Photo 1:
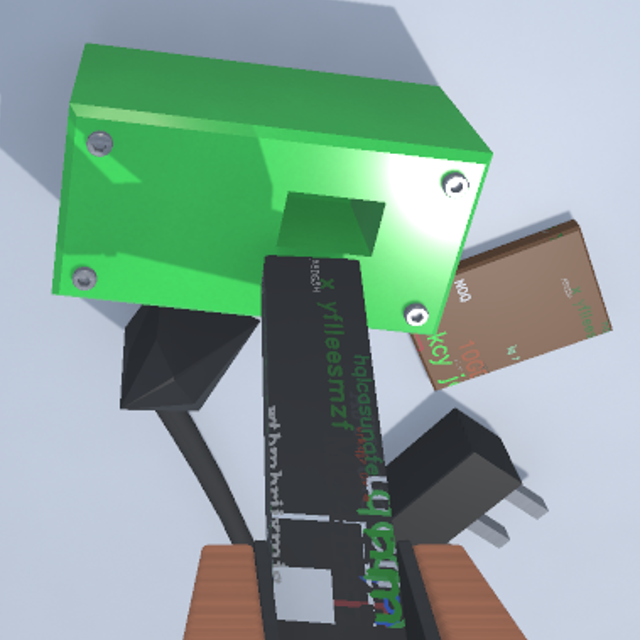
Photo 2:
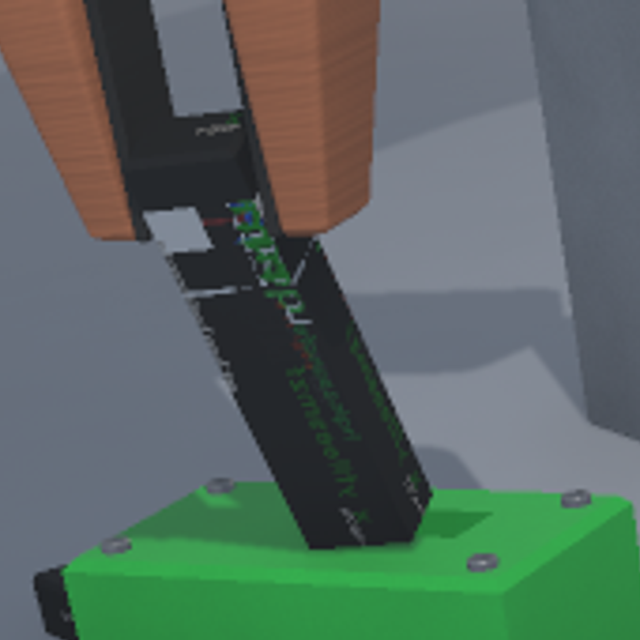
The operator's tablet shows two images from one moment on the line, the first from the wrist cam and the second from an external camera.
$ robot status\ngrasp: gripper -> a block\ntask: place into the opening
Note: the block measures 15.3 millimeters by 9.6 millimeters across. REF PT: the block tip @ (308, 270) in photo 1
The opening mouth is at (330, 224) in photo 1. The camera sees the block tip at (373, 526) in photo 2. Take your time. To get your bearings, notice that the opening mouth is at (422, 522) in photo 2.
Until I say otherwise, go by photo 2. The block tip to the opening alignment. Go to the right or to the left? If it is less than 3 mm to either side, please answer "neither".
Right
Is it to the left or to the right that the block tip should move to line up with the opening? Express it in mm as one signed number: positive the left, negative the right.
-6.5
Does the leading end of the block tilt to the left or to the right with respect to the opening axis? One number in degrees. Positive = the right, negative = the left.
+13
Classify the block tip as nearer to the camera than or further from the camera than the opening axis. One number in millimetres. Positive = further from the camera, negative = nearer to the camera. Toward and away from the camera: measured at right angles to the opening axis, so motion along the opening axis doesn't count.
-5.3
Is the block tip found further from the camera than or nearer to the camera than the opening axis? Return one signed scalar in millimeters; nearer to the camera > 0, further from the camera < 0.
+5.3
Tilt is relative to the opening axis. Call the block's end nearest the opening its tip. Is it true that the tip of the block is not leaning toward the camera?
Yes
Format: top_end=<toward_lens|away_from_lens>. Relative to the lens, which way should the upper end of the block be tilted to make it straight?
top_end=away_from_lens
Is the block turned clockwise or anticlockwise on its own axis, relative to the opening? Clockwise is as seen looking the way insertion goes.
Anticlockwise
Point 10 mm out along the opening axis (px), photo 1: (342, 259)
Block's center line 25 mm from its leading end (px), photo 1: (318, 418)
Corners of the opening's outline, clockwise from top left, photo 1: (288, 191), (386, 202), (371, 257), (276, 246)
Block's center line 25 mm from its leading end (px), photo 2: (299, 368)
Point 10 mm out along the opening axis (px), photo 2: (409, 448)
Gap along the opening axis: 2.0 mm
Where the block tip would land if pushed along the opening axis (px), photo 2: (376, 541)
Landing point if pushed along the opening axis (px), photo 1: (306, 263)
